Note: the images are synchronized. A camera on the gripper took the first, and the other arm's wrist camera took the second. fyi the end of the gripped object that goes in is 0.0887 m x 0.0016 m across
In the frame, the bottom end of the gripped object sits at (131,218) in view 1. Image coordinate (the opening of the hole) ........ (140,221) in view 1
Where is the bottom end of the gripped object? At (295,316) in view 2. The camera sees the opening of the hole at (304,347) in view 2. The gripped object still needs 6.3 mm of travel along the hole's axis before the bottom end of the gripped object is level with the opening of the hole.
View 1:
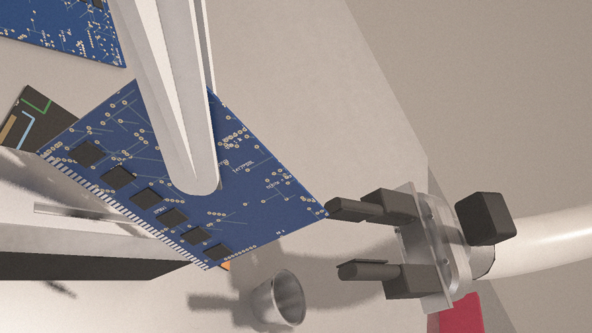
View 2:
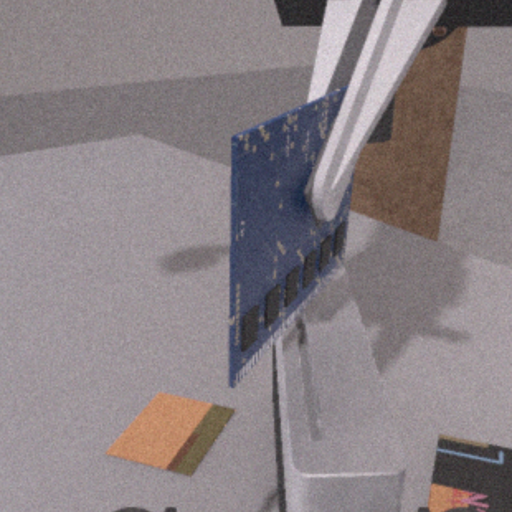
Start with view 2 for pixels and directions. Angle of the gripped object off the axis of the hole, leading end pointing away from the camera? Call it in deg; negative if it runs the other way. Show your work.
If it were straight, the gripped object would be seen about 61° from end-on
It's seen about 59° from end-on
Its tail end leans 61 - 59 = 2° toward the camera, so its leading end points away from the camera
Answer: +2
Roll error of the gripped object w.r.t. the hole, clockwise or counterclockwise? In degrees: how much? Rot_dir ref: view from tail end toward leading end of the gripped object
27° clockwise
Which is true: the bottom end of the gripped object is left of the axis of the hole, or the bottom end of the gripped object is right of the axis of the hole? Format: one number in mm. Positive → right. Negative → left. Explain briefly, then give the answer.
Leading end at (295,316), hole at (304,347)
Gap along the axis ≈ 6.3 mm
Pushed straight in, it lands at (295,332)
Its miss has a component of 9.1 px left
Scale that way ≈ 3.03 px/mm
Offset = 9.1 / 3.03 = 3.0 mm
Answer: -3.0
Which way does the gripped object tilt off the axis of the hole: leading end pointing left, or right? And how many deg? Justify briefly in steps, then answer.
Leading end at (295,316)
50 mm back along its center line: (306,169)
If it were straight, that would be at (299,167)
The difference has a component of 7.7 px right
At about 3.42 px/mm, that's 7.7 / 3.42 = 2.3 mm
Its tail end leans asin(2.3 / 50) = 3° that way, so its leading end points left
Answer: 3° left
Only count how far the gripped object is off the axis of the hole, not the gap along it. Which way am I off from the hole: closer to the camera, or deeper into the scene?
Deeper into the scene.
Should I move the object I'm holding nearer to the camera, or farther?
I should move it nearer.
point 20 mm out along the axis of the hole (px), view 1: (171,205)
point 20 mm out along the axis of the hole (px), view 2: (305,292)
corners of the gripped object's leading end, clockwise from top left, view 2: (337,267), (341,268), (237,384), (232,383)
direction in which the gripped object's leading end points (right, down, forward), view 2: [-0.07, 0.86, 0.51]
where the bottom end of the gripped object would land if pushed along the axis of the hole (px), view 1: (122,223)
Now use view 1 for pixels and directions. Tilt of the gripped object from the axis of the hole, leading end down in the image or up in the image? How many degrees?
1° down
